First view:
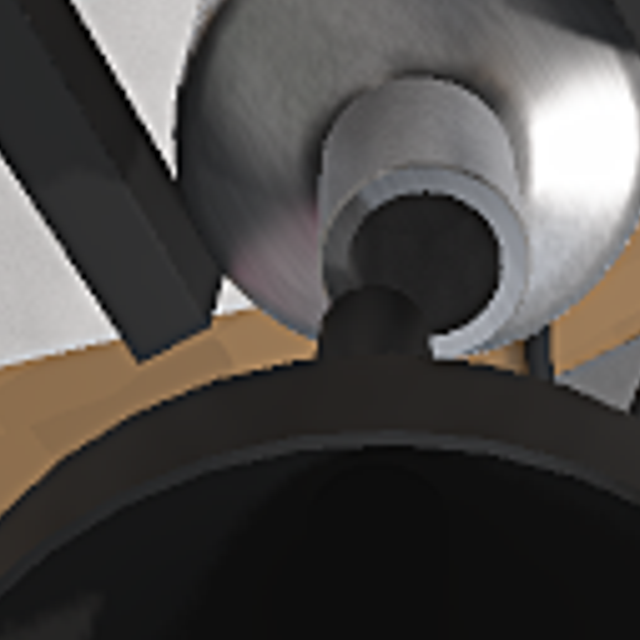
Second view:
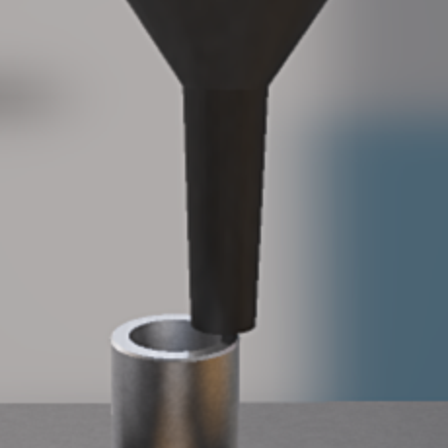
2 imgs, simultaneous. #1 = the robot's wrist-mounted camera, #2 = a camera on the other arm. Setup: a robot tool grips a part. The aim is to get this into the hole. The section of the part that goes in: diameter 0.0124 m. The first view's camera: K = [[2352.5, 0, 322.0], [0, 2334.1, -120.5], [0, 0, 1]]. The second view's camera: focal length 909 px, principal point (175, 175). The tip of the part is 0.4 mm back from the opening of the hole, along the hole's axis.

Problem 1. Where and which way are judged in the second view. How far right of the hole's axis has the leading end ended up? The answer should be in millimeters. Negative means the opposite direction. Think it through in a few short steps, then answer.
Leading end at (223, 323), hole at (175, 334)
Gap along the axis ≈ 0.4 mm
Pushed straight in, it lands at (223, 326)
Its miss has a component of 47.8 px right
Scale that way ≈ 6.74 px/mm
Offset = 47.8 / 6.74 = 7.1 mm
Answer: +7.1
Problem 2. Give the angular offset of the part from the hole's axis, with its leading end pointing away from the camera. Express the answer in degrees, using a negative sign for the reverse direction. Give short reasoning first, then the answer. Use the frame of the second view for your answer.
If it were straight, the part would be seen about 70° from end-on
It's seen about 70° from end-on
Its tail end leans 70 - 70 = 0°
Answer: 0
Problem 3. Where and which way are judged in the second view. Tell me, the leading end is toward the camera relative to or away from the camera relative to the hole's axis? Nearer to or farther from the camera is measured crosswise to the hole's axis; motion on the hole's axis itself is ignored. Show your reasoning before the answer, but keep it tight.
The second view: leading end at (223, 323), hole at (175, 334)
The first view: leading end at (374, 337), hole at (424, 264)
Let g be the gap along the axis, d the offset away from the second view's camera, and s the offset to the right in the second view
s ≈ 7.1 mm
In the second view it looks 1.6 mm out along the axis: 0.94 g + 0.35 d - 0.01 s = 1.6
In the first view it looks 6.1 mm out along the axis: 0.37 g + 0.86 d + 0.36 s = 6.1
Solving: g = 0.3 mm, d = 4.0 mm
Answer: away
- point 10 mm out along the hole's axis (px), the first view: (428, 308)
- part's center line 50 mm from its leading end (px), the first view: (379, 628)
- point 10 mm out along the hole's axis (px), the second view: (175, 269)
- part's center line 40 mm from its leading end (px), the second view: (225, 56)
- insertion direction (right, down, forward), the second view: [0.00, 0.98, 0.18]
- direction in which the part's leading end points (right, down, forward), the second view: [0.00, 0.98, 0.18]
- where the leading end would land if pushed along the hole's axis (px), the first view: (373, 335)
